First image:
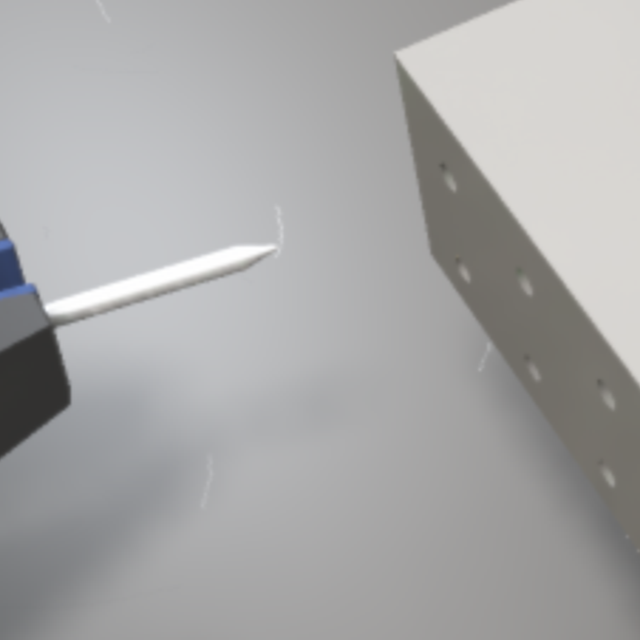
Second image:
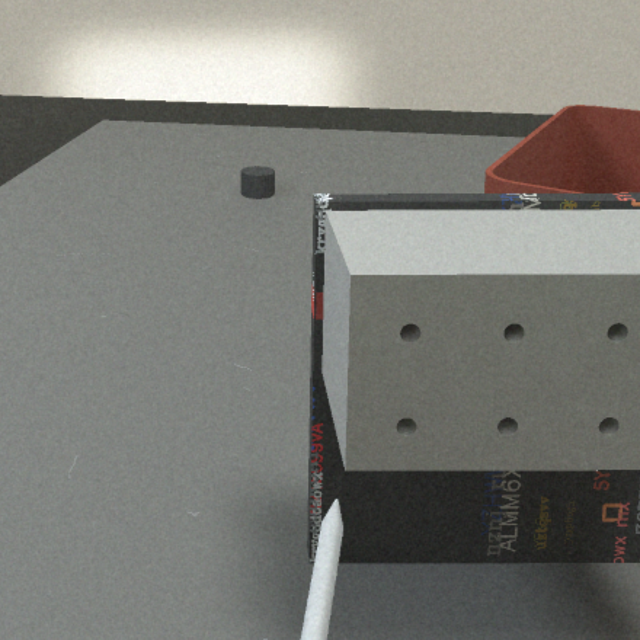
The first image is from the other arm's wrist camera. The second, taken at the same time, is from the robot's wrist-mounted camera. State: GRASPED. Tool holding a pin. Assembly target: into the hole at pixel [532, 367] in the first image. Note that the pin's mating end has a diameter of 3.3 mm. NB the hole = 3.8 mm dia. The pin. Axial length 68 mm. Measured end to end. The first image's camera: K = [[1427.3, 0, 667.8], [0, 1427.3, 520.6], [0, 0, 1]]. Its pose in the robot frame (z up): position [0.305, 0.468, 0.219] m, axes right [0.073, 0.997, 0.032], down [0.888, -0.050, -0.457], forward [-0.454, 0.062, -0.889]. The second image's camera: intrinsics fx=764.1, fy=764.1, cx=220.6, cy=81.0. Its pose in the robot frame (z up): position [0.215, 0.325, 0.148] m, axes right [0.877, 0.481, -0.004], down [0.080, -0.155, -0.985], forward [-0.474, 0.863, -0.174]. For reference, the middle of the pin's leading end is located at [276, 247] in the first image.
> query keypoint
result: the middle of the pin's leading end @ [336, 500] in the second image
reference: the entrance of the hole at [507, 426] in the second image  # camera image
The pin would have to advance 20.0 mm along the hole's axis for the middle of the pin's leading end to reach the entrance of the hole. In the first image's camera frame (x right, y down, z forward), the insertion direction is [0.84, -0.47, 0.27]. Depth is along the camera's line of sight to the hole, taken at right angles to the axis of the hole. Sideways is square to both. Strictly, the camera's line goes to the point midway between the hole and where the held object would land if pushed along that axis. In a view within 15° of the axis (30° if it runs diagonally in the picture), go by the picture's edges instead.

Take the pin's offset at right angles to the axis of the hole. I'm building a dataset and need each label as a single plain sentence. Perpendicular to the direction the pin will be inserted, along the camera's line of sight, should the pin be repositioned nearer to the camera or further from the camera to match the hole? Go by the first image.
It should be repositioned nearer to the camera.

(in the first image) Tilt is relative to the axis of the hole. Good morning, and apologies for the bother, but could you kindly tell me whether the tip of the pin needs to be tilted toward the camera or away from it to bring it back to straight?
Away

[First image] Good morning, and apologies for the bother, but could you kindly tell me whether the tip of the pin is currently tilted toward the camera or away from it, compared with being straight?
Toward

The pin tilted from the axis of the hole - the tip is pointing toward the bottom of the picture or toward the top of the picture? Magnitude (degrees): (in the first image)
Down, 8°

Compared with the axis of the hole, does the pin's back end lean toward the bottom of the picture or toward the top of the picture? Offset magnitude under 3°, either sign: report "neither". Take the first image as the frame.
Up
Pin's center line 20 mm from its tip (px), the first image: [134, 290]
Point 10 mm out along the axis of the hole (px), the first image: [465, 401]
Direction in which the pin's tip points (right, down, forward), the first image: [0.95, -0.30, 0.05]
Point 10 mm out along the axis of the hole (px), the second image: [528, 462]
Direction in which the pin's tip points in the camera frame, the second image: [0.27, -0.29, 0.92]
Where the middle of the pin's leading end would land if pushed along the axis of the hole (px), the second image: [320, 423]
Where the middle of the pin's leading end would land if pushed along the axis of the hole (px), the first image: [406, 187]

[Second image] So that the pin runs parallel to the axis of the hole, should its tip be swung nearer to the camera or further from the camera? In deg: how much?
Further, 1°
